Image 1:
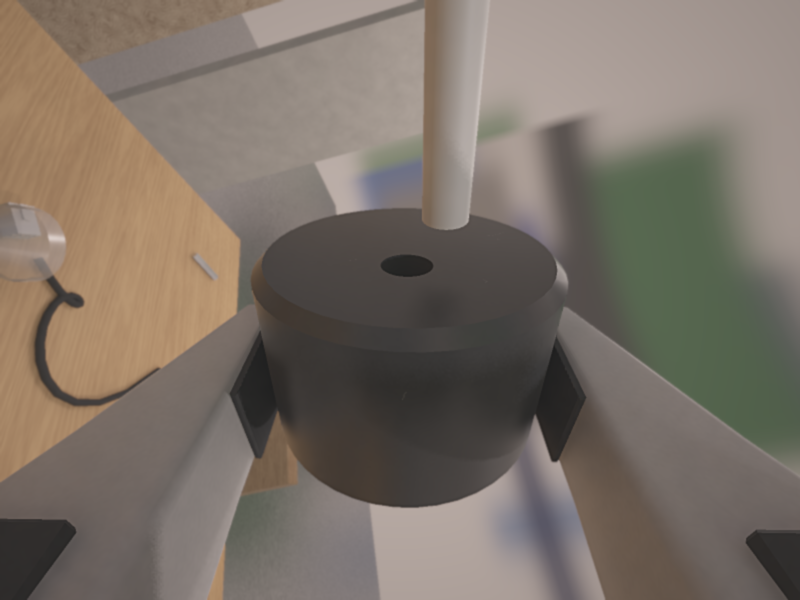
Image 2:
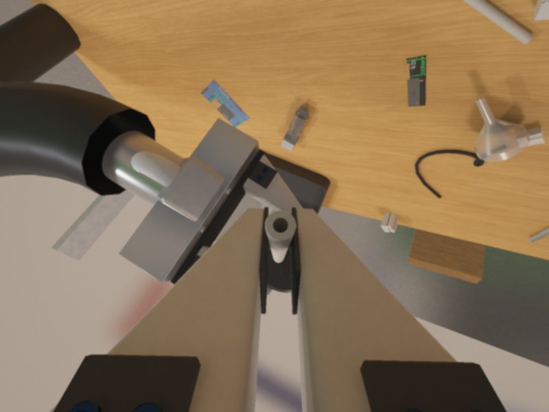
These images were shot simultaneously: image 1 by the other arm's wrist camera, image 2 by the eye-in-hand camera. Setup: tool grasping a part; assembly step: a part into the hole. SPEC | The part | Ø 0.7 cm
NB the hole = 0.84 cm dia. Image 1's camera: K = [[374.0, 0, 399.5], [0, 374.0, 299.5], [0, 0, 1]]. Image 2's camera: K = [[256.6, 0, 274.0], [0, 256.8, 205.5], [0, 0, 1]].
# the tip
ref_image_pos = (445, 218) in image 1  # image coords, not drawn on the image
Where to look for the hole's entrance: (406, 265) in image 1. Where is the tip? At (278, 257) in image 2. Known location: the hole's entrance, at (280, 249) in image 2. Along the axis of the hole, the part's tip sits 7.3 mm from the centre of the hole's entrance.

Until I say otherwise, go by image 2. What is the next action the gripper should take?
Tilt the part's back end 6.2° right and 6.0° down in the image, pivoting on its tip. Shift the part 2 mm right and 5 mm up in the image. Then slide it straight in.
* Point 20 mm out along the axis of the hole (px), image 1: (409, 126)
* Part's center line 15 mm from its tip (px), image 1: (451, 109)
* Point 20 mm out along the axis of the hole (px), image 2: (284, 249)
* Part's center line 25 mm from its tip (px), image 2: (278, 254)
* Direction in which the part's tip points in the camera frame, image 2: [0.01, 0.25, 0.97]
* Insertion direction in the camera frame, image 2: [-0.10, 0.15, 0.98]
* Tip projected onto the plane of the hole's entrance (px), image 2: (277, 256)
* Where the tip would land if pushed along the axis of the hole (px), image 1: (442, 262)
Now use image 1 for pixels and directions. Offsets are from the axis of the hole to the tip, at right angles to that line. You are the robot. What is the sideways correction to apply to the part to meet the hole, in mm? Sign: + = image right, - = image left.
-6 mm
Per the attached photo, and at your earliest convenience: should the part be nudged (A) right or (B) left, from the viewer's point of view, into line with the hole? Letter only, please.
B
